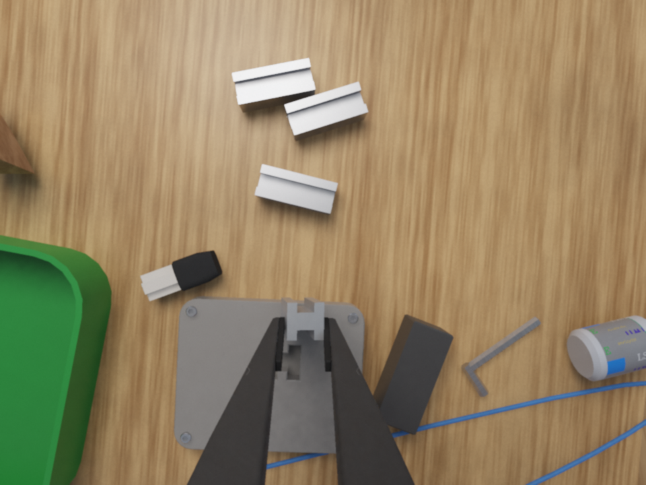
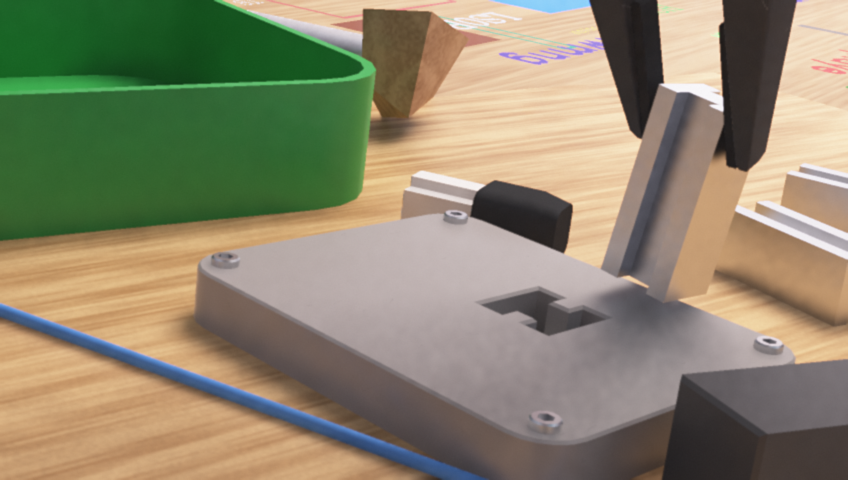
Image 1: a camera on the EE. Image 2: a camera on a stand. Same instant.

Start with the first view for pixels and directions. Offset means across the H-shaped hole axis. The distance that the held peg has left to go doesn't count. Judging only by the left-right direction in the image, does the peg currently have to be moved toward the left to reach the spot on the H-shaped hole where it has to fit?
Yes
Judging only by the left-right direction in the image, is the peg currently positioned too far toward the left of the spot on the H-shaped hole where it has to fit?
No
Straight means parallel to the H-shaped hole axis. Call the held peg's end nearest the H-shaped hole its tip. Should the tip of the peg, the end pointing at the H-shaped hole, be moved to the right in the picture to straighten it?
Yes
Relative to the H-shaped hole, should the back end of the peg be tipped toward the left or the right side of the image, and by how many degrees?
Toward the left side, 7 degrees
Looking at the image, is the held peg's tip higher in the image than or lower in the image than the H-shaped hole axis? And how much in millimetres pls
higher, 22.2 mm
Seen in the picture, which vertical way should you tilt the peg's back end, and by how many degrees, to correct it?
Down, 4°
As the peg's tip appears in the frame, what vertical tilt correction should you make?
Tip tilted up
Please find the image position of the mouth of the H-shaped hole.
x=282, y=362
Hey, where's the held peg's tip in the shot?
x=296, y=313
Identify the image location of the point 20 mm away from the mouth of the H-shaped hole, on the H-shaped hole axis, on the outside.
x=280, y=376
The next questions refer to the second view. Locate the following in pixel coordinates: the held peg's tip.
x=653, y=281
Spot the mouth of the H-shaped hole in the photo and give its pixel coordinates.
x=543, y=309
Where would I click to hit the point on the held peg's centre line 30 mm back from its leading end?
x=708, y=117
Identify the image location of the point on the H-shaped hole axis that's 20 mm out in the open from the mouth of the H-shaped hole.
x=561, y=193
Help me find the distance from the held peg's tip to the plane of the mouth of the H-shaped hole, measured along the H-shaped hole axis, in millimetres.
2.9 mm
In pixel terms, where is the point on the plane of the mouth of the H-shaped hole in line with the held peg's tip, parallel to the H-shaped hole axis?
x=650, y=297
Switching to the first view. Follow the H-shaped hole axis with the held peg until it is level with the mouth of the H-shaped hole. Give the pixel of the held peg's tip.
x=296, y=311
